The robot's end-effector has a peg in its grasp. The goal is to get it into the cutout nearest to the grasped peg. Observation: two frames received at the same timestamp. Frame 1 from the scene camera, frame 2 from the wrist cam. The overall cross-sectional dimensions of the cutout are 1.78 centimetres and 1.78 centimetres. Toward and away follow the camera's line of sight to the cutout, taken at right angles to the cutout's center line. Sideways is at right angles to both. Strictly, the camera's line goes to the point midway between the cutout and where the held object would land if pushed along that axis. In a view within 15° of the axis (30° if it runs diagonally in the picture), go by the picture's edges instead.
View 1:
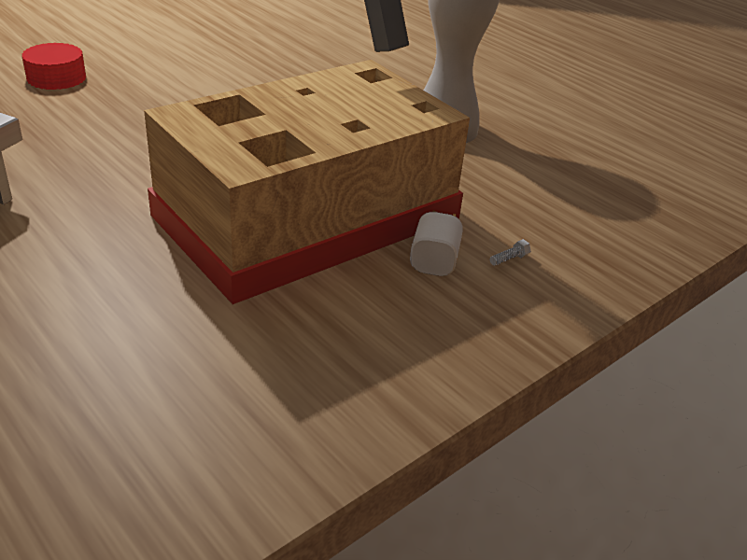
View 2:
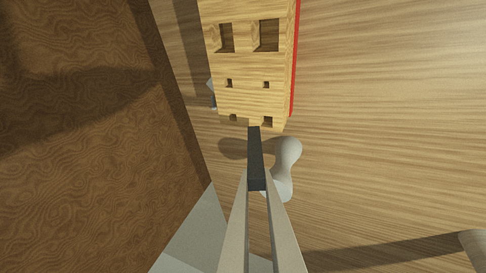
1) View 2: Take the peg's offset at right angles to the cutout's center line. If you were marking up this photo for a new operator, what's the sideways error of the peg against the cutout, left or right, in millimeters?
Left, 7.8 mm
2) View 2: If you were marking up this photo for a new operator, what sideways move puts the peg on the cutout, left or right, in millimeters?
Right, 7.8 mm
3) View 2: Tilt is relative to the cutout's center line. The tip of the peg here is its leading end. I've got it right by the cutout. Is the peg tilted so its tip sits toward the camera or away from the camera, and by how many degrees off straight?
Tip away from the camera, 14°
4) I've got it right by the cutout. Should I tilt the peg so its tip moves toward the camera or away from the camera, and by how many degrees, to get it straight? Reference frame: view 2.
Tip toward the camera, 14°
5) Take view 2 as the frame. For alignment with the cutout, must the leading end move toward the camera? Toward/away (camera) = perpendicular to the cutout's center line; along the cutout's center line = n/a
yes
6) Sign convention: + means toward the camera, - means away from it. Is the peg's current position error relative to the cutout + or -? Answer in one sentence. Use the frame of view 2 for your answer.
The error is -.
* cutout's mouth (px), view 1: (373, 75)
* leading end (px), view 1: (392, 49)
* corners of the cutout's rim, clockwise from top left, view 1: (354, 73), (376, 68), (392, 78), (370, 83)
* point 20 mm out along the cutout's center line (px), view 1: (375, 45)
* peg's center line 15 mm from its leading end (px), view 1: (387, 24)
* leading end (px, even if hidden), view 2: (253, 131)
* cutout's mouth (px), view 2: (266, 121)
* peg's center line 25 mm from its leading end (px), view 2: (254, 140)
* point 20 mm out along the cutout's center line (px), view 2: (261, 129)
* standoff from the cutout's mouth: 20.9 mm
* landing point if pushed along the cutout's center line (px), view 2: (258, 123)
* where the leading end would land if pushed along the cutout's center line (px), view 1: (389, 80)
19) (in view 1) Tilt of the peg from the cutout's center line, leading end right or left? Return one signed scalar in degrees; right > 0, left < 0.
17
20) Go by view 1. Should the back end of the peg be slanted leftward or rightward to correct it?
It should be slanted rightward.
